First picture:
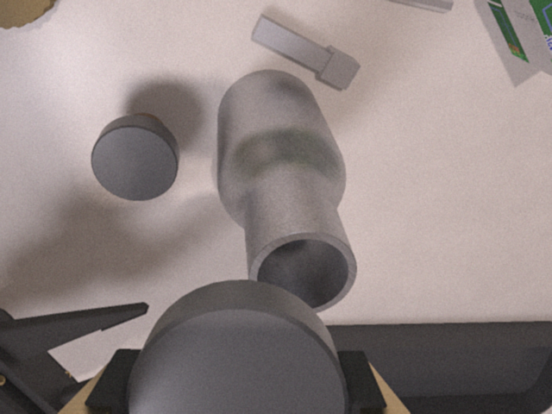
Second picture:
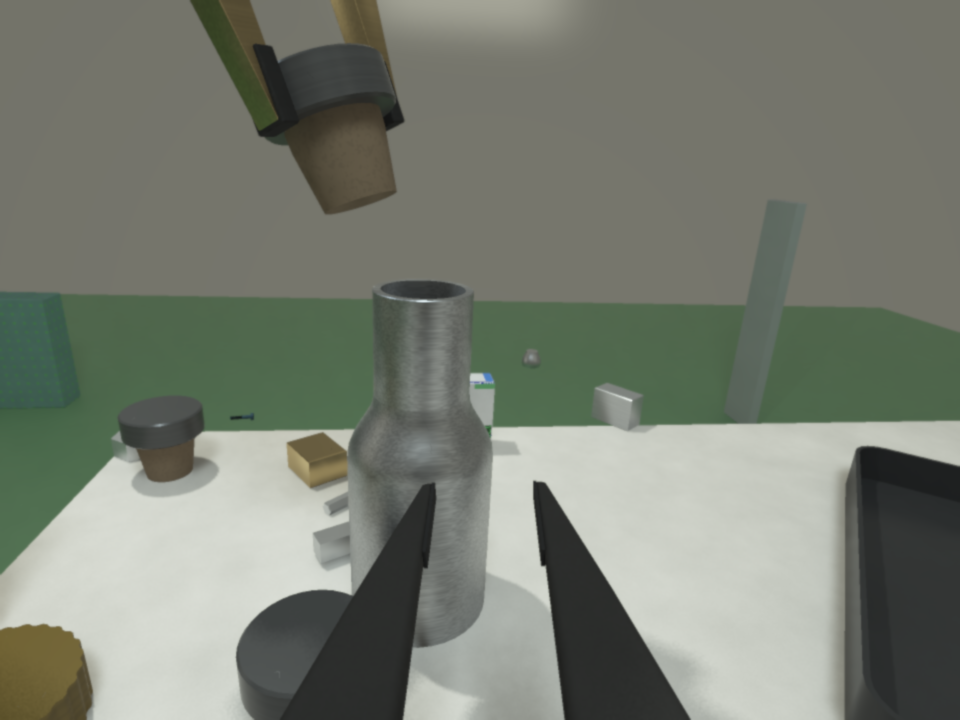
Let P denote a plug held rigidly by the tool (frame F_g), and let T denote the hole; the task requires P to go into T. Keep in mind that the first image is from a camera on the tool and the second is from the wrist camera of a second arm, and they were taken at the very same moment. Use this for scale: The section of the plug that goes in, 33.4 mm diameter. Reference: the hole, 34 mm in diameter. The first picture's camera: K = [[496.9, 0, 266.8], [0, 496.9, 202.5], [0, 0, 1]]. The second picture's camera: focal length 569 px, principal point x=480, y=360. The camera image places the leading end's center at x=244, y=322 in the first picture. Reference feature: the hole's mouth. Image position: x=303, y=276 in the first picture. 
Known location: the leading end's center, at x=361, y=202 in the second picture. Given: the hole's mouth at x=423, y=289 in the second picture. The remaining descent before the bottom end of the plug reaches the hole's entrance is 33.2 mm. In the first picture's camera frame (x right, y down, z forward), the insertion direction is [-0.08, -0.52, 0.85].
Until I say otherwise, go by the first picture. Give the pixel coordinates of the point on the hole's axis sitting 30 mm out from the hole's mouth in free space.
x=316, y=338
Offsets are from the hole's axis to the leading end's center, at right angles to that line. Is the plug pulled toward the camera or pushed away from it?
pulled
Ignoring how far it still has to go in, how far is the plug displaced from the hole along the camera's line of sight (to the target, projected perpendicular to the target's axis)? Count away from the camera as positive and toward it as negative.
-14.5 mm
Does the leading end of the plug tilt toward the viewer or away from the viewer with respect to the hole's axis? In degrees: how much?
away, 22 degrees
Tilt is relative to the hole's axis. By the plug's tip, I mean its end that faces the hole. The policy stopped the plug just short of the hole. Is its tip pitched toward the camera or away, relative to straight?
Its tip is pitched away from the camera.
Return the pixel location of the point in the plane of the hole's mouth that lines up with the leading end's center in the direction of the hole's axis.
x=240, y=253
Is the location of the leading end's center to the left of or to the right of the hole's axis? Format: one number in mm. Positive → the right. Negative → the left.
-21.3
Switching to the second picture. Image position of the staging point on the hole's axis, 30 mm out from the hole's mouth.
x=424, y=211
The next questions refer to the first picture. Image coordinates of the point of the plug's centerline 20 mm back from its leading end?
x=241, y=355
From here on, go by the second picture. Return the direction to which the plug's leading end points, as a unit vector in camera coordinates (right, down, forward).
[0.31, 0.93, 0.20]
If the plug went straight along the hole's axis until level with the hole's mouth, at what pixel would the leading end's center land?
x=363, y=294
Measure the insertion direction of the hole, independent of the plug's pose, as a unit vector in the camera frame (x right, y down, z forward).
[-0.05, 0.94, 0.33]
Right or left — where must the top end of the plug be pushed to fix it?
It must be pushed to the right.
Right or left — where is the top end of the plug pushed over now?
It is pushed over to the left.
